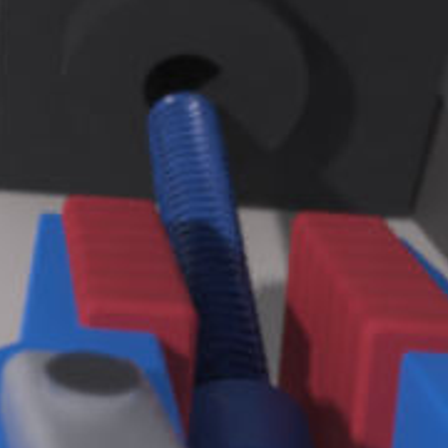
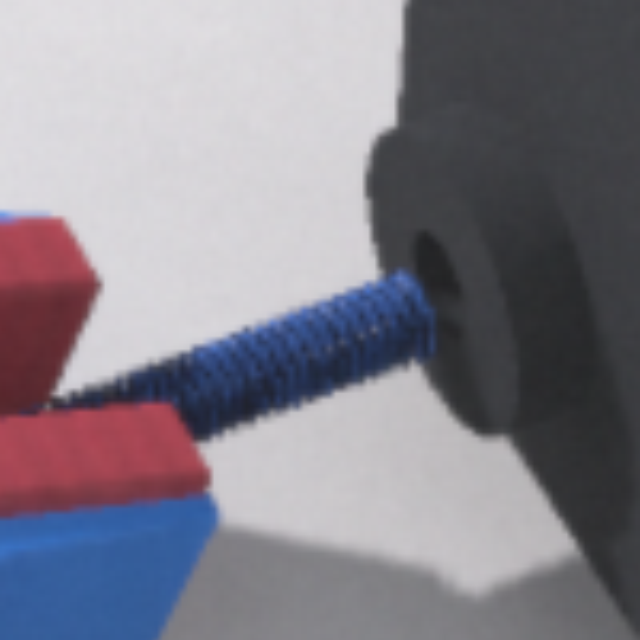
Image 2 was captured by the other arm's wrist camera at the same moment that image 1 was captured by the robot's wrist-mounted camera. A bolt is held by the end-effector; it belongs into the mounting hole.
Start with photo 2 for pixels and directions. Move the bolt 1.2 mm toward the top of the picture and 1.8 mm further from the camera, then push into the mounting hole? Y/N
No. That move goes the wrong way. Move the bolt 1.2 mm toward the top of the picture and 1.8 mm nearer to the camera. Then slide it straight in.
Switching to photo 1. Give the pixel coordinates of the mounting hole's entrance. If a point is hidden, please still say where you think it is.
[185, 89]
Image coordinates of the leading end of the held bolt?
[183, 120]
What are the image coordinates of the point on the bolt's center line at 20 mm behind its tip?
[212, 298]
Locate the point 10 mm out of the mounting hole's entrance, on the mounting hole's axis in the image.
[198, 167]
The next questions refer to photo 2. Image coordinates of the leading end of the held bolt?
[417, 314]
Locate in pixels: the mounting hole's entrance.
[439, 284]
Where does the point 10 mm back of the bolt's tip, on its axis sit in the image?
[271, 368]
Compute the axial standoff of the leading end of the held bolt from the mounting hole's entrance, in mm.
1.4
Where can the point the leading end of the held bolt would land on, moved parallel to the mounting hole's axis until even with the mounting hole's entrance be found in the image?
[437, 307]
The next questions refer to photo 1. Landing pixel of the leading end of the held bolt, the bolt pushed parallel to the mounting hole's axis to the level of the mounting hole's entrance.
[181, 110]
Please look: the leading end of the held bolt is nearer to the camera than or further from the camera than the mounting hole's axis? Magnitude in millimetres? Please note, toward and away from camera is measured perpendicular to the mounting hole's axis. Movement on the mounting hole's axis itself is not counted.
2.1 mm further
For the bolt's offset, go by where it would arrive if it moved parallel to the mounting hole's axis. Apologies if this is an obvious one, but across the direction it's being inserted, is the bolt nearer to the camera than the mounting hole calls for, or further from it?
further
